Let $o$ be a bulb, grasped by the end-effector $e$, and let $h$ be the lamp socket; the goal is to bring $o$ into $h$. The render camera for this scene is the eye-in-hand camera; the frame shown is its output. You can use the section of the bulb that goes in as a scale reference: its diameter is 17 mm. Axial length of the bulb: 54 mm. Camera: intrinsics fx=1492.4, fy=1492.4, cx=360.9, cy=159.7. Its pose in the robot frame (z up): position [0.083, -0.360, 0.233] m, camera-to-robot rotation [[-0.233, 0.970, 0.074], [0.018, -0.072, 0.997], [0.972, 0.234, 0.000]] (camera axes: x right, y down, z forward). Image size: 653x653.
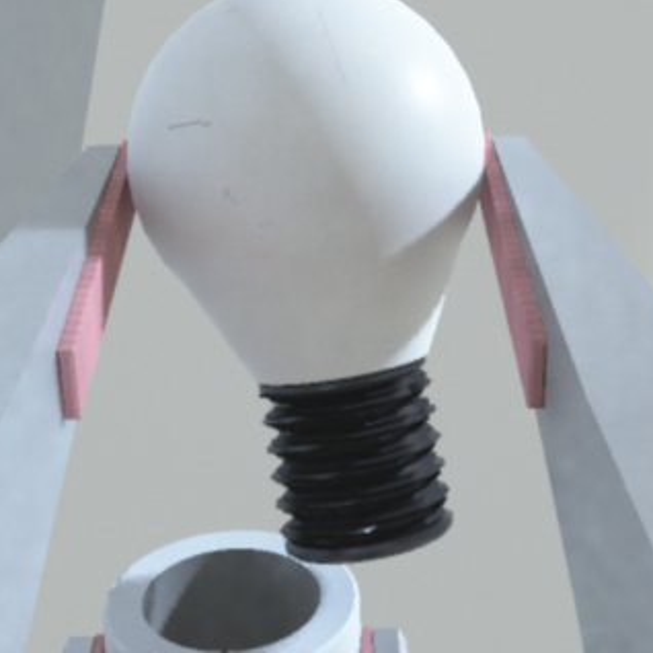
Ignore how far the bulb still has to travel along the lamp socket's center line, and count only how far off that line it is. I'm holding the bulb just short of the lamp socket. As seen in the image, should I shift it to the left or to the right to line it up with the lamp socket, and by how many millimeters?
To the left, 13.5 mm

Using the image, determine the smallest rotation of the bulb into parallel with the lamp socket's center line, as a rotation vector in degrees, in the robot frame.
[-6, 9, 16]

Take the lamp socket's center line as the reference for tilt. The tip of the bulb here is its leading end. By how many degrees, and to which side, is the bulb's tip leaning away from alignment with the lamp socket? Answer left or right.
8 degrees, right

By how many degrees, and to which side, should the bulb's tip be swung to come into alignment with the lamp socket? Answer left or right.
8 degrees, left

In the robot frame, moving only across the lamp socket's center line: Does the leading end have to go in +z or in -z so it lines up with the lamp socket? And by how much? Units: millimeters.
-z, 13.1 mm

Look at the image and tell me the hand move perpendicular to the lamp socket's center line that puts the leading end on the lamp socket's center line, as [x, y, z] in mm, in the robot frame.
[3.4, -0.3, -13.1]

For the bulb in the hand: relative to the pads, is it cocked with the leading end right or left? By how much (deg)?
right, 8°

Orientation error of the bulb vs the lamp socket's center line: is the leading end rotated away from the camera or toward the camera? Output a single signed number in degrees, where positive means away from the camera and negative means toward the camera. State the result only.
-17
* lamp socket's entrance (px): (231,597)
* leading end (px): (369,538)
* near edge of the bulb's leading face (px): (370,560)
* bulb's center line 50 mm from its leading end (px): (285,25)
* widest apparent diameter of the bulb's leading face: 160 px
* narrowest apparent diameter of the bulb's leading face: 42 px
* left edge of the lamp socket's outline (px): (141,601)
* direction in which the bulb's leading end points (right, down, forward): [0.16, 0.99, 0.01]
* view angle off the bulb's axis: 75°
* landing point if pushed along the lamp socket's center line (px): (370,594)
